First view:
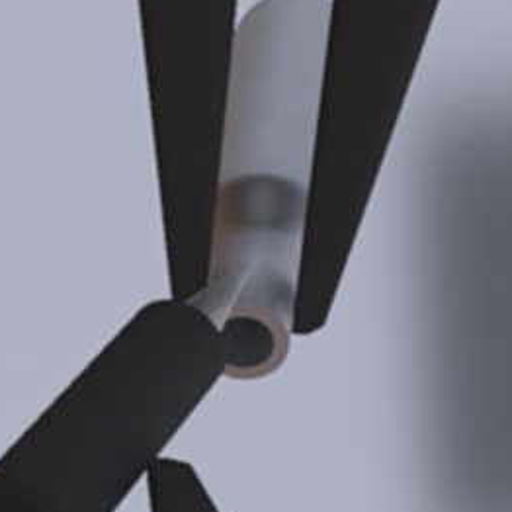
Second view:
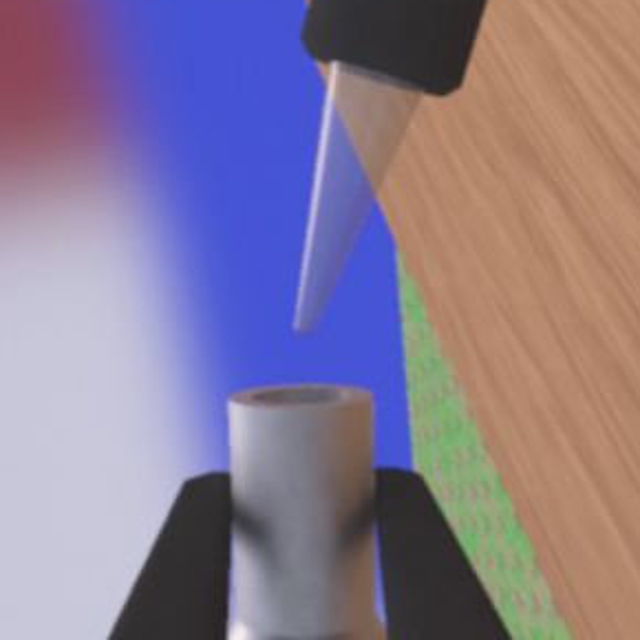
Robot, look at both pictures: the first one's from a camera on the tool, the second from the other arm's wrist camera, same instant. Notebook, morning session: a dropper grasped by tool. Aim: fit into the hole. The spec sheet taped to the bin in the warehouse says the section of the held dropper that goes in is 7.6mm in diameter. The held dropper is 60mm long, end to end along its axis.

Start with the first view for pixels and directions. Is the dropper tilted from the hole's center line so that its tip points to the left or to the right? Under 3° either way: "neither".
right
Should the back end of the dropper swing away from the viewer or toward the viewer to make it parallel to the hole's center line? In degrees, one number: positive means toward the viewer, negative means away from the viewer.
1
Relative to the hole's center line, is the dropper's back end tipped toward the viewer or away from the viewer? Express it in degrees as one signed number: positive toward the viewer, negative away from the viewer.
-1
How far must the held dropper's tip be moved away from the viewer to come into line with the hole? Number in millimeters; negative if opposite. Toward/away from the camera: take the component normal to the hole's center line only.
17.9
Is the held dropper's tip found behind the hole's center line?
no
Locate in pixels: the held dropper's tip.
[245, 266]
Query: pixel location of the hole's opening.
[243, 342]
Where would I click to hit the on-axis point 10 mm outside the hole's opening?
[236, 381]
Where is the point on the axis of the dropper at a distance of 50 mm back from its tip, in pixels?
[64, 476]
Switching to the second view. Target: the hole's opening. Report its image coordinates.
[300, 395]
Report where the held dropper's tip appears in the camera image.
[303, 332]
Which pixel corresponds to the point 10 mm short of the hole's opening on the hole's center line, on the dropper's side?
[297, 289]
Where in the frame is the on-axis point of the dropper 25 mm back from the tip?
[393, 18]
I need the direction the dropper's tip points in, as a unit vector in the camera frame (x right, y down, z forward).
[-0.28, 0.94, 0.21]
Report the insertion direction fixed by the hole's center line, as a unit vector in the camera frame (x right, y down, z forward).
[0.02, 0.98, 0.21]
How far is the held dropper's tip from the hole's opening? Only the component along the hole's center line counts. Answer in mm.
8.2 mm
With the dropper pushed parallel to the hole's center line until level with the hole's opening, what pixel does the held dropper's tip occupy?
[305, 431]
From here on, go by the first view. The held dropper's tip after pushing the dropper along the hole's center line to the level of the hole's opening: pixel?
[251, 237]
